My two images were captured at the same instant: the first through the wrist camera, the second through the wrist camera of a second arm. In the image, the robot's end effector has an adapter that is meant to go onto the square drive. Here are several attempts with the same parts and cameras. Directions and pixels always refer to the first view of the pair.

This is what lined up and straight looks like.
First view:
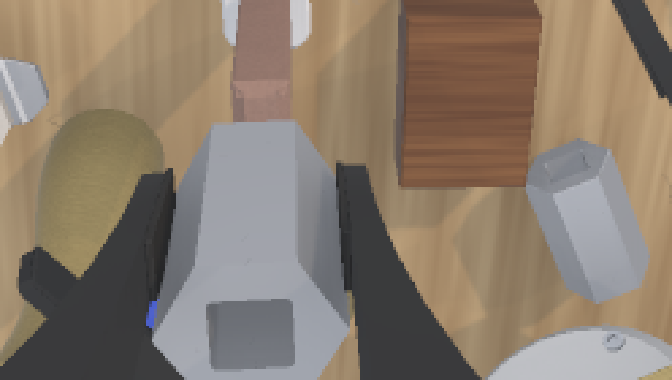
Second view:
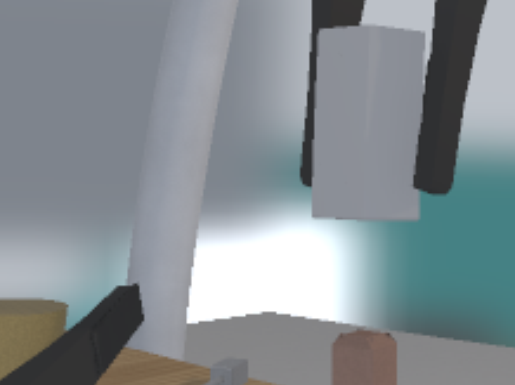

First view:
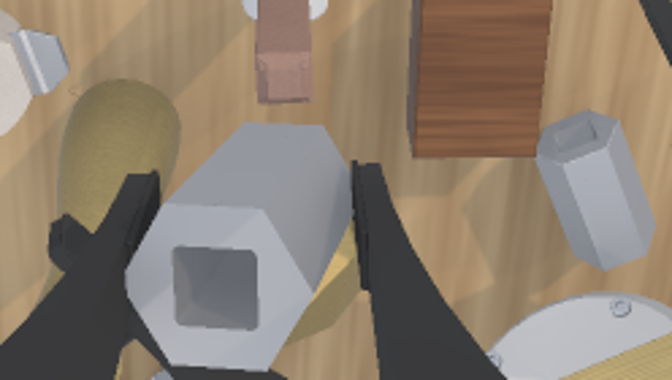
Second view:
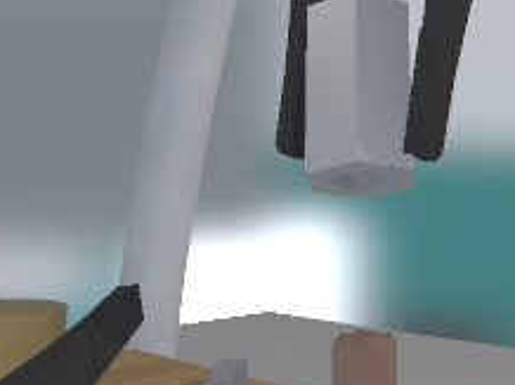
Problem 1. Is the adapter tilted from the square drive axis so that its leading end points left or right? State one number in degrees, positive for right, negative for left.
13
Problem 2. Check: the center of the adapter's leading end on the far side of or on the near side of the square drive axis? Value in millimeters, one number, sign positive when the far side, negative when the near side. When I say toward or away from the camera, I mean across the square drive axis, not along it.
2.2
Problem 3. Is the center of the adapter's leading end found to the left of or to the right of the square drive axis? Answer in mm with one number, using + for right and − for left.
0.2
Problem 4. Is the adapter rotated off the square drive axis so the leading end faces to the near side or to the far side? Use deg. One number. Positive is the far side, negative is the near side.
13
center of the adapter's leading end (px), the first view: (285, 189)
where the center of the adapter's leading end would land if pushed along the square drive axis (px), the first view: (285, 95)
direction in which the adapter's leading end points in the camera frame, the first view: [0.13, -0.25, 0.96]

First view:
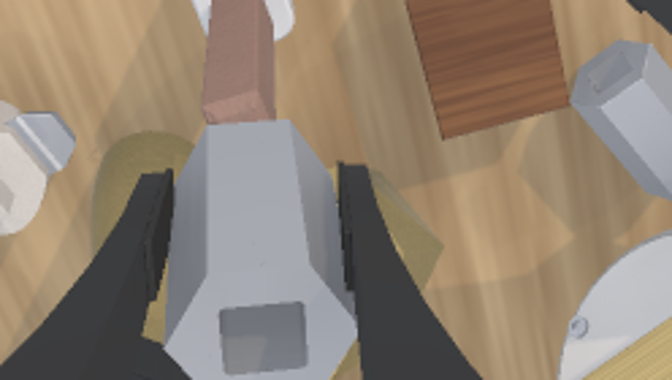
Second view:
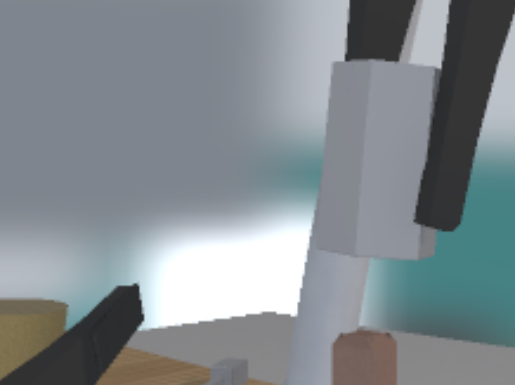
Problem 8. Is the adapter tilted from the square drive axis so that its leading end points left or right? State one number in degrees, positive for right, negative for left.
-3
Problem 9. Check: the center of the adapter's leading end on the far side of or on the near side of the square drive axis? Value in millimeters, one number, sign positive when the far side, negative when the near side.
-0.8
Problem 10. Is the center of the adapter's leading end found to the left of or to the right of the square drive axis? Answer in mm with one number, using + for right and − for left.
2.2
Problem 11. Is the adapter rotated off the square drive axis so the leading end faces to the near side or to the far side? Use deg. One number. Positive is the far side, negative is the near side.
2
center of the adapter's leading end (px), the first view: (252, 181)
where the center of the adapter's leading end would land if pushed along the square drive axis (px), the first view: (253, 125)
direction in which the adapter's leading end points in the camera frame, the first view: [-0.15, -0.46, 0.87]

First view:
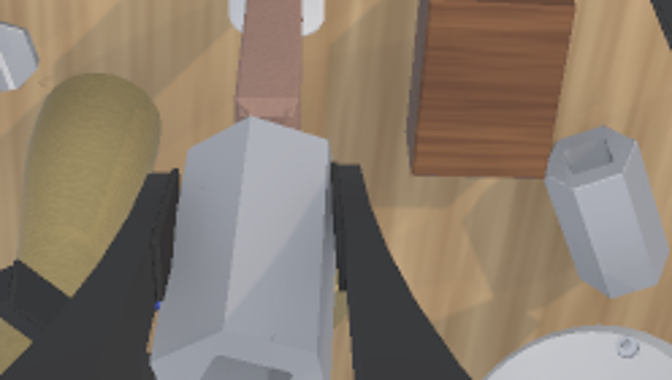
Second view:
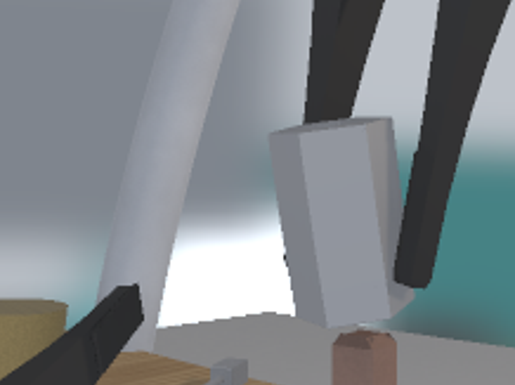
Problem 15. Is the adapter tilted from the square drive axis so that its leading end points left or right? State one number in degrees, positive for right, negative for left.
2
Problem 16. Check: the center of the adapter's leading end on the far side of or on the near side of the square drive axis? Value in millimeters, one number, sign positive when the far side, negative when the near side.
3.1
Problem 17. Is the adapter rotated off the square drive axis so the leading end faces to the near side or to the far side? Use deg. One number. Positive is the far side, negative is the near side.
-12
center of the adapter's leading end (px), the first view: (265, 170)
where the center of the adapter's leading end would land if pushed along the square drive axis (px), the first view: (266, 150)
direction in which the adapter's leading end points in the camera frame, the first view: [-0.01, -0.69, 0.72]

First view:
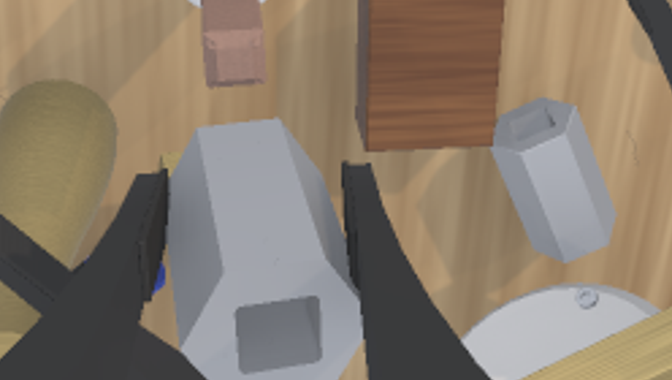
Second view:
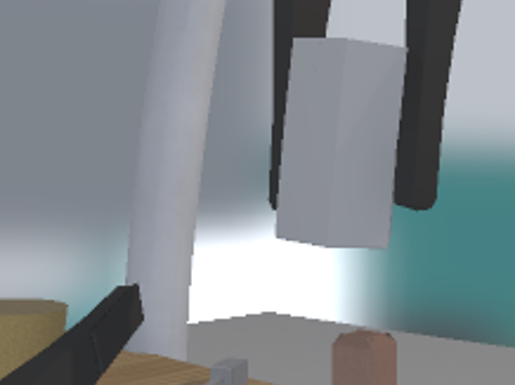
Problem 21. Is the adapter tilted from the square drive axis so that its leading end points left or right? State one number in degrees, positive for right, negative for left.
-5
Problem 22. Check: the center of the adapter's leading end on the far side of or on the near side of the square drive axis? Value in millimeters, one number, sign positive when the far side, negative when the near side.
10.3
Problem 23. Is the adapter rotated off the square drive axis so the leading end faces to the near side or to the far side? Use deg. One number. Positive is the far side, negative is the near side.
-1
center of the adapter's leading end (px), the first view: (242, 182)
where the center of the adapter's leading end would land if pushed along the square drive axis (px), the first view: (237, 122)
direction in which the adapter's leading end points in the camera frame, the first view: [-0.24, -0.45, 0.86]

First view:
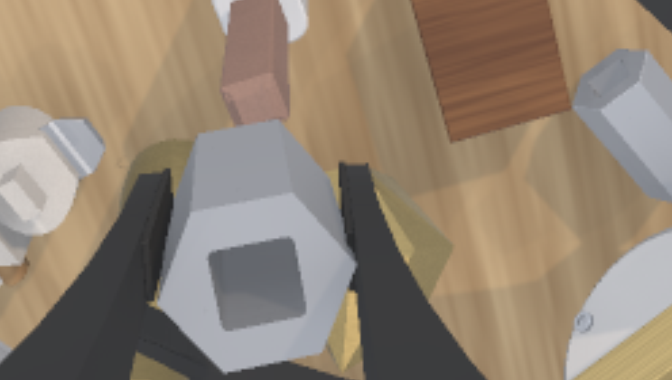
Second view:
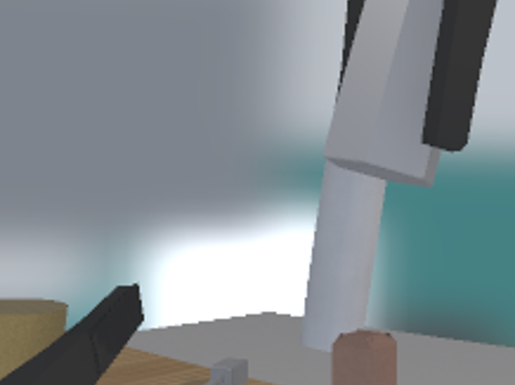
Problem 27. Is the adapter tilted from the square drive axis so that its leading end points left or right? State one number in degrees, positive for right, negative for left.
-2
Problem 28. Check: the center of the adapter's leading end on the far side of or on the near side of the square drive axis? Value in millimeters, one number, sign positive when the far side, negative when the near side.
-2.2
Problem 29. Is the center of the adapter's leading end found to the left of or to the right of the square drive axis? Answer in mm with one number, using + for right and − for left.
0.1
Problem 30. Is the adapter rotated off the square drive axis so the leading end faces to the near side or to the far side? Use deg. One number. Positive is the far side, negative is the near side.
14
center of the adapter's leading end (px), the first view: (250, 191)
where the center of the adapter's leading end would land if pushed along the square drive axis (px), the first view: (256, 97)
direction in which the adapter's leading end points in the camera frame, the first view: [-0.15, -0.22, 0.96]
